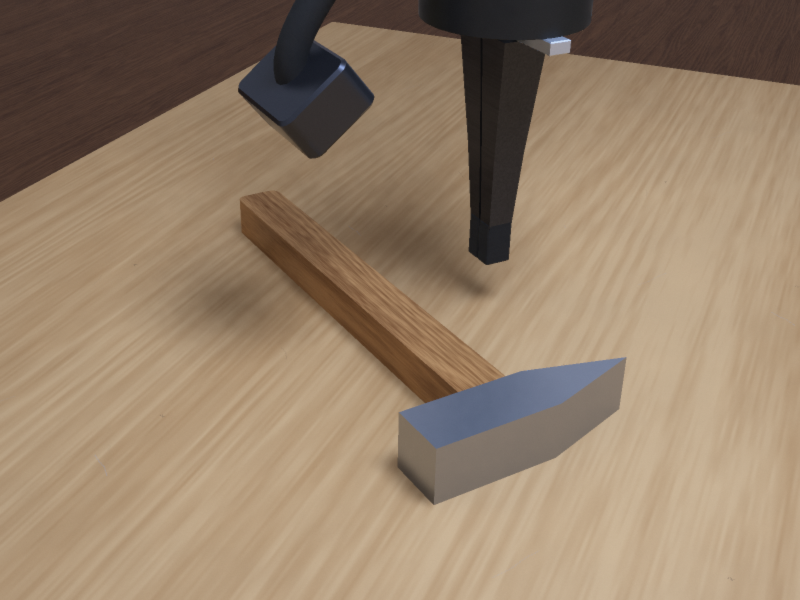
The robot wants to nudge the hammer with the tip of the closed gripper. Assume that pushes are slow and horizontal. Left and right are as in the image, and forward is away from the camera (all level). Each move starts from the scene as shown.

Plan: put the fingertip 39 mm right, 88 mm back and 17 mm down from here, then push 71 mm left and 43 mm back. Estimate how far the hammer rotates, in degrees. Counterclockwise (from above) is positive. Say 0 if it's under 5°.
0

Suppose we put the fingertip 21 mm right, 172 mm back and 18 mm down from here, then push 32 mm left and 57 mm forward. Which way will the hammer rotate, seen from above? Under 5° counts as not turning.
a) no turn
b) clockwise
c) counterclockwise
a

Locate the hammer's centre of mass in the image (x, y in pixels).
(482, 406)

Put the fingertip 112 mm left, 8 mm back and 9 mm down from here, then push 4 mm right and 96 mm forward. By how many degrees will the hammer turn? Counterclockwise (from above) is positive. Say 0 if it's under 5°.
-9

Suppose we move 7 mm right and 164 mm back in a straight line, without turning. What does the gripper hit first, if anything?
The hammer

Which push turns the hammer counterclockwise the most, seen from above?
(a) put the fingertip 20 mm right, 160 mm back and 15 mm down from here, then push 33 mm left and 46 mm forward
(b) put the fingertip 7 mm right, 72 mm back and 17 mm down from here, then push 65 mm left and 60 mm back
(b)

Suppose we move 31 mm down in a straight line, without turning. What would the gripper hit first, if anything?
The table

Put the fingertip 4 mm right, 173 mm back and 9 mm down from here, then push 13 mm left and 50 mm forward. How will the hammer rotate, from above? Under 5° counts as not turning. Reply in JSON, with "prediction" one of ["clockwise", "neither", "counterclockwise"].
{"prediction": "neither"}

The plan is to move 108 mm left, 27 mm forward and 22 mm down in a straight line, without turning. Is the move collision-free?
No

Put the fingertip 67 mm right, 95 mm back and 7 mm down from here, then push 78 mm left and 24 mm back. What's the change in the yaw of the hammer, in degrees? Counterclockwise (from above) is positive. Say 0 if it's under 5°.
0
